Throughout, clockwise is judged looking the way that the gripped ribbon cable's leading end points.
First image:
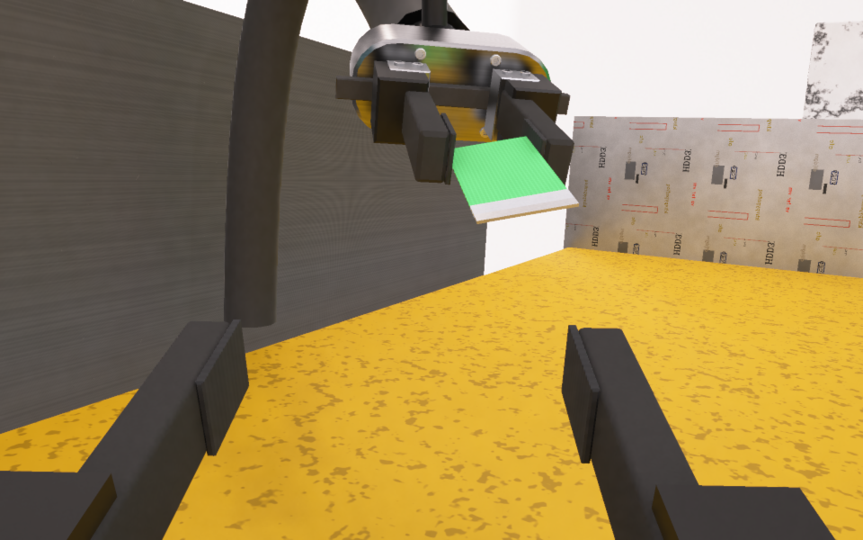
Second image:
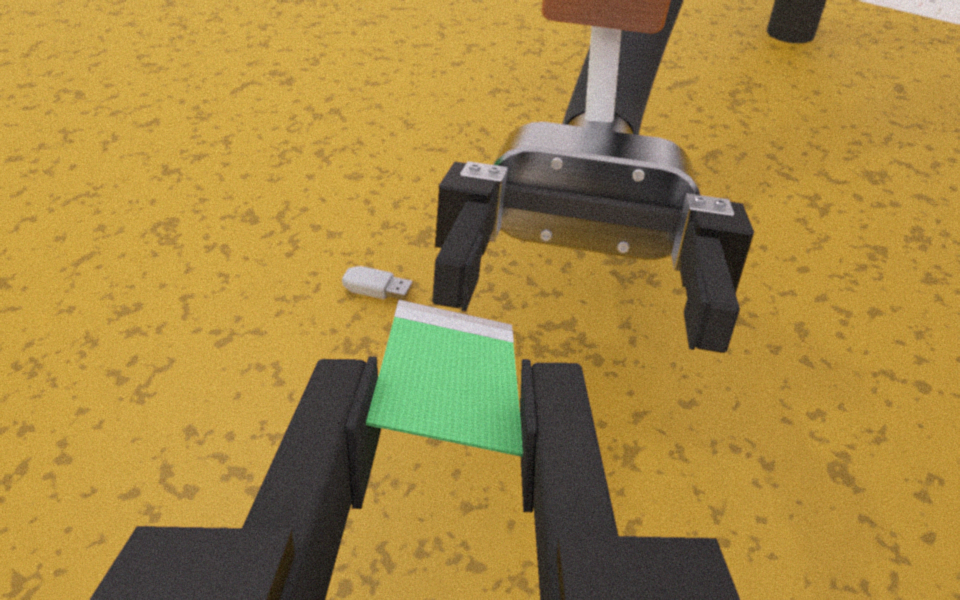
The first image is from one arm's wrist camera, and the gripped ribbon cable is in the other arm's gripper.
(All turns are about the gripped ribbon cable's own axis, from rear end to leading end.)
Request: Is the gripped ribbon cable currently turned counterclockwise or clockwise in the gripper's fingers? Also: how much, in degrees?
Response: 13 degrees clockwise
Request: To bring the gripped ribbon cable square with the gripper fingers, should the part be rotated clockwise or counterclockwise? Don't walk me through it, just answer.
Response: counterclockwise
